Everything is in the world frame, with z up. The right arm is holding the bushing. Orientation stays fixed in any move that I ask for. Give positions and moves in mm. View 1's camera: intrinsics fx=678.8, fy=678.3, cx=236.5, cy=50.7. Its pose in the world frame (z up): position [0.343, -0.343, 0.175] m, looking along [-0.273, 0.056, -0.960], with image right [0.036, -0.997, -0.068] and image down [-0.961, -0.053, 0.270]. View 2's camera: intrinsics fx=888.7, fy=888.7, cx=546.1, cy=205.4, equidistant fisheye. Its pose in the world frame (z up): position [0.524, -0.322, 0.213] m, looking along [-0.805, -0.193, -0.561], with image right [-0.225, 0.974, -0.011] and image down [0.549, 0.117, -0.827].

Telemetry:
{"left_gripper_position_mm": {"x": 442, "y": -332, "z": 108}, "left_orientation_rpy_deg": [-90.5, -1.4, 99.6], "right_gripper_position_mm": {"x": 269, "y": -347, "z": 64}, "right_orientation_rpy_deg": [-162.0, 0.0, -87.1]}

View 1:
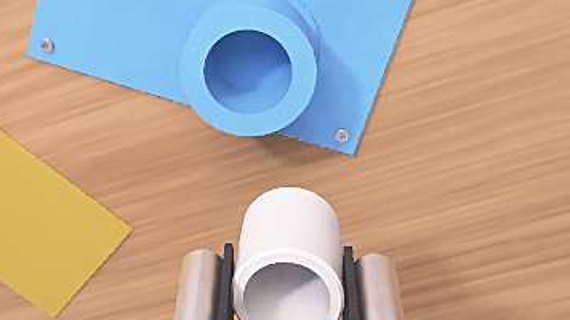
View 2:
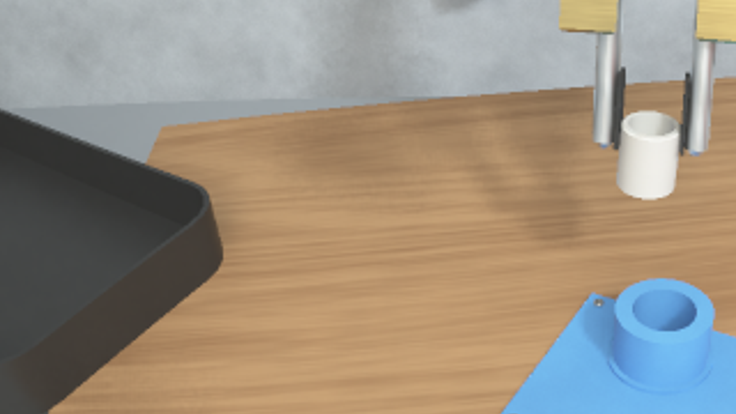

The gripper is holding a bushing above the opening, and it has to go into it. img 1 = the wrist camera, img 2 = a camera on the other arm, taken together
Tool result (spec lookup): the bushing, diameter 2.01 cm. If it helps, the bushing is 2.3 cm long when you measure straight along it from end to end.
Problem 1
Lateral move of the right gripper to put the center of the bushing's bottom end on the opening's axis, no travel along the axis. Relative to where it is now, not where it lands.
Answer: {"x": 22, "y": 12, "z": 0}
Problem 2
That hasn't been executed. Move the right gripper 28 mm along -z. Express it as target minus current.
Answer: {"x": 0, "y": 0, "z": -28}
